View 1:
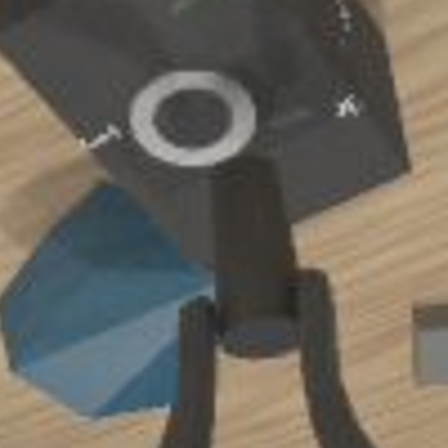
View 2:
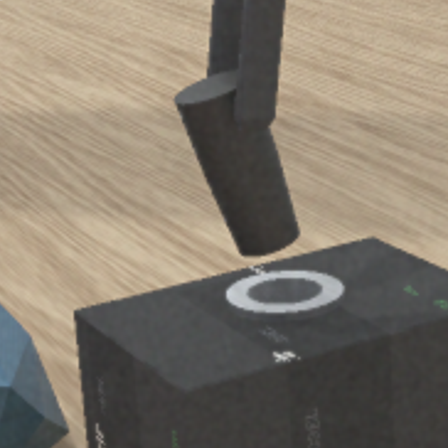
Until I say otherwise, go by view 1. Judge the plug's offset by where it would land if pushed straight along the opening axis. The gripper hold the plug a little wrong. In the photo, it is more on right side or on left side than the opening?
Right side
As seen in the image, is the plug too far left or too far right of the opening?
Too far right
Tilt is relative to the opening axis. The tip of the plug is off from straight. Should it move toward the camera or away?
away
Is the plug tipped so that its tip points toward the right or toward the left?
Its tip points toward the left.
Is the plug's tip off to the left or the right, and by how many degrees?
The left, 4°
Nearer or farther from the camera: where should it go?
nearer
